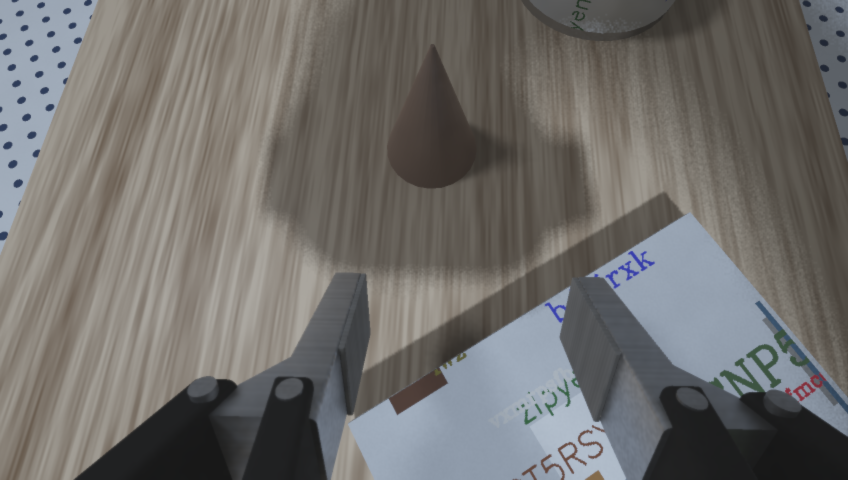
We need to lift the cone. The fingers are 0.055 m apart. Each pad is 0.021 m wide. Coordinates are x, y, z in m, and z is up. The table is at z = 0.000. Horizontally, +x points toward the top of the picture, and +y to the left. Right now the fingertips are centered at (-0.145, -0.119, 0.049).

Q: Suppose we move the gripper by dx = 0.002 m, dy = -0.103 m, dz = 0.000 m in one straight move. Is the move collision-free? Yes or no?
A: Yes
